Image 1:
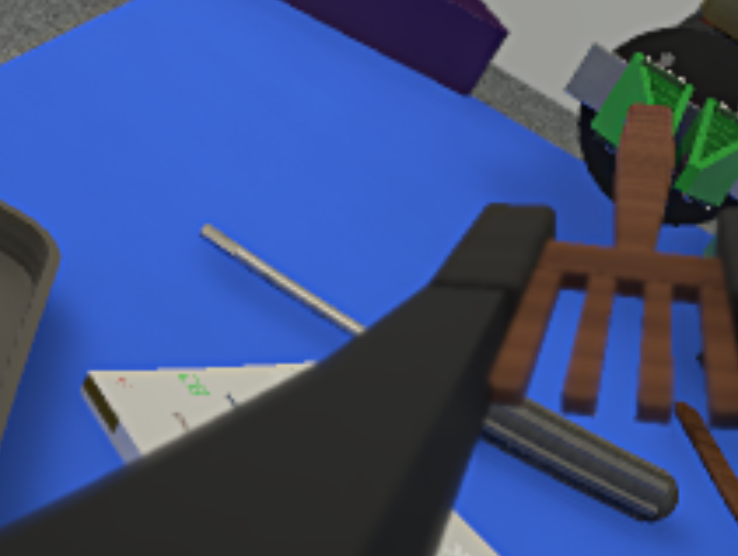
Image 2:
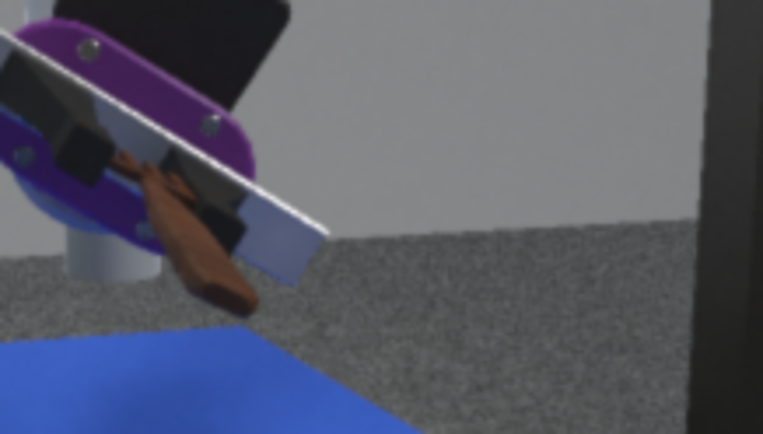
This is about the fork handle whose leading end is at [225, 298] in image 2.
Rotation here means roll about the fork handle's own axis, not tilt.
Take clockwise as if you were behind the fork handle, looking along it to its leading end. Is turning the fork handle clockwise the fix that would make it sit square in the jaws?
No
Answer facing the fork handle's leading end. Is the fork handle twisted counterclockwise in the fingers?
Yes
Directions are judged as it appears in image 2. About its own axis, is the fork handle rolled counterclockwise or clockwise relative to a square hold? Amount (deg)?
Counterclockwise, 5°
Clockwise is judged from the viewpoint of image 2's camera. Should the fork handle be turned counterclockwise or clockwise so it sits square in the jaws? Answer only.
Clockwise
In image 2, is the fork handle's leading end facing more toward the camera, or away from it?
Toward
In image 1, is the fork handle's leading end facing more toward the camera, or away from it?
Away
